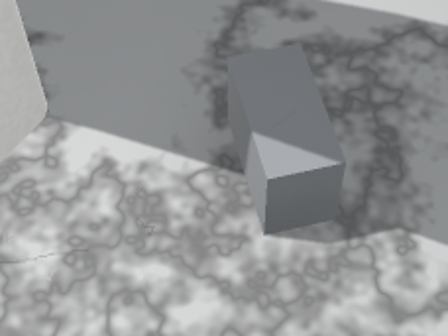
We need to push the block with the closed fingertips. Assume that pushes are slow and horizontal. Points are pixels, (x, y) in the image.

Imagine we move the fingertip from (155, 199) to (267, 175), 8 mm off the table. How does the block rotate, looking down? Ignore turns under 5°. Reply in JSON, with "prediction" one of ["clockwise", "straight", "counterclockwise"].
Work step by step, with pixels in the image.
In the image, it goes mostly right.
The center of mass is at (282, 139). Projected to the push's height, it's at (280, 154).
The push's line passes below the center of mass.
Pushing right, below the center of mass, turns it counterclockwise.
Answer: {"prediction": "counterclockwise"}
